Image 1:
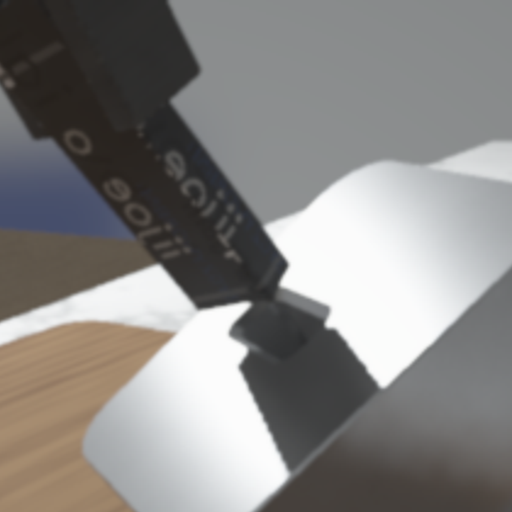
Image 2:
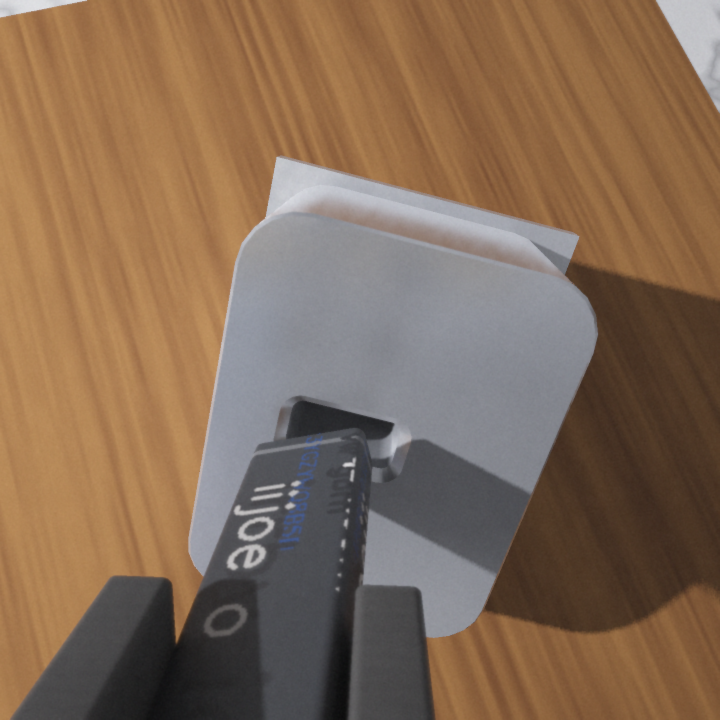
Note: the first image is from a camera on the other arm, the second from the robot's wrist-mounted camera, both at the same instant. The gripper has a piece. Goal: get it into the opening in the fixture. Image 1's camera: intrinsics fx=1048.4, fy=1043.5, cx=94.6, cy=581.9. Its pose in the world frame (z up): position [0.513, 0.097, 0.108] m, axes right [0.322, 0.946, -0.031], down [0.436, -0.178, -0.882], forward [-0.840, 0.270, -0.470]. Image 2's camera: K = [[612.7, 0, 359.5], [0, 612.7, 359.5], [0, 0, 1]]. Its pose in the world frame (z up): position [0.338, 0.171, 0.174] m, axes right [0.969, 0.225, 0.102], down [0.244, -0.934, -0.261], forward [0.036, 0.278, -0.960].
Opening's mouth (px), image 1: (277, 322)
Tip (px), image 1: (243, 288)
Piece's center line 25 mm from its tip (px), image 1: (160, 184)
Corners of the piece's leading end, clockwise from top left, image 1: (216, 278), (295, 260), (272, 299), (195, 314)
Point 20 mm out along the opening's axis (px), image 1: (216, 239)
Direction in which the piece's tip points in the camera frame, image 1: [0.64, 0.55, 0.54]
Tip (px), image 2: (314, 457)
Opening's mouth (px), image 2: (341, 440)
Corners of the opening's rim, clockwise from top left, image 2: (292, 402), (403, 430), (389, 476), (281, 450)
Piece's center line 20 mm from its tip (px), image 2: (295, 532)
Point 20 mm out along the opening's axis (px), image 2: (330, 503)
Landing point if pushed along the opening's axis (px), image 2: (319, 436)
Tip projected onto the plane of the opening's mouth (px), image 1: (265, 317)
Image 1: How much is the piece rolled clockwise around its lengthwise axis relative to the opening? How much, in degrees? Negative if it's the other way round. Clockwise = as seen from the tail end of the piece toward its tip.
-27
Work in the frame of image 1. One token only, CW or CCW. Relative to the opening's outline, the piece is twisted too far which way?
CCW
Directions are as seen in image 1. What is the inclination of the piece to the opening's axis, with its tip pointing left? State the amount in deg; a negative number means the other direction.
-2
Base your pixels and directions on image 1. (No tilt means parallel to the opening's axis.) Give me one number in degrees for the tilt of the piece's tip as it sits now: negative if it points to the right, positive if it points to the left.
-2°
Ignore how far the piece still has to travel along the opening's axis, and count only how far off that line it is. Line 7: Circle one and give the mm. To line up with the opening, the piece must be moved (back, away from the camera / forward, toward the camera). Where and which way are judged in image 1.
Forward, toward the camera, 4 mm
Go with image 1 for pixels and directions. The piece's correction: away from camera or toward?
Toward the camera.
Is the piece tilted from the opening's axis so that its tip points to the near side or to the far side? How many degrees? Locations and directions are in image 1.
1 degree to the far side
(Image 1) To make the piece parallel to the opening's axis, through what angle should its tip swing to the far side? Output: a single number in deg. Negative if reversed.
-1
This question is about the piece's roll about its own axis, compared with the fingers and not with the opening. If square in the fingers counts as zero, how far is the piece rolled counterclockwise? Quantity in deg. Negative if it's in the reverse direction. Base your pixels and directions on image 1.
+14
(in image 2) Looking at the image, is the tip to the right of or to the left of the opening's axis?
Left
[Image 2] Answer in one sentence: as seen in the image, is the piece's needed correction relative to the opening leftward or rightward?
Its needed correction is rightward.
